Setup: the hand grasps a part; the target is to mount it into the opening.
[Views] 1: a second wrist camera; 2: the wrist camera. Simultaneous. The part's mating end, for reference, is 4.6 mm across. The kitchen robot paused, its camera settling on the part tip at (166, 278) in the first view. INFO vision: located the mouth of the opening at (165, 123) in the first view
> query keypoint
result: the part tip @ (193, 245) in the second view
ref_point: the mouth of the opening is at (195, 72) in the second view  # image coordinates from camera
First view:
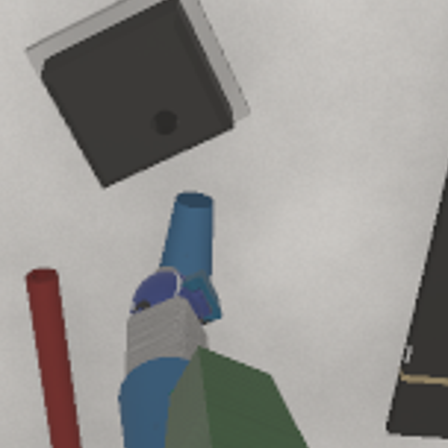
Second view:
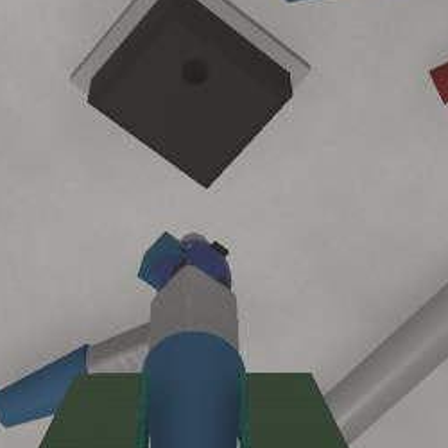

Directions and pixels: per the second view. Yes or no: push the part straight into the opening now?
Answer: Yes. It's lined up and straight, so push it straight in.
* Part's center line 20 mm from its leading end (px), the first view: (167, 342)
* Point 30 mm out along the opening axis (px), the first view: (165, 181)
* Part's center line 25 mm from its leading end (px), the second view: (193, 332)
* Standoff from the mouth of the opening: 69.2 mm
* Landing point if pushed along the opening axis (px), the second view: (193, 72)
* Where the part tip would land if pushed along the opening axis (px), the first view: (165, 122)

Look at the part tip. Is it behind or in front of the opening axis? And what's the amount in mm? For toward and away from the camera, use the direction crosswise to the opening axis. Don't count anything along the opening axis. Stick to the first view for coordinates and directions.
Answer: 0.2 mm in front
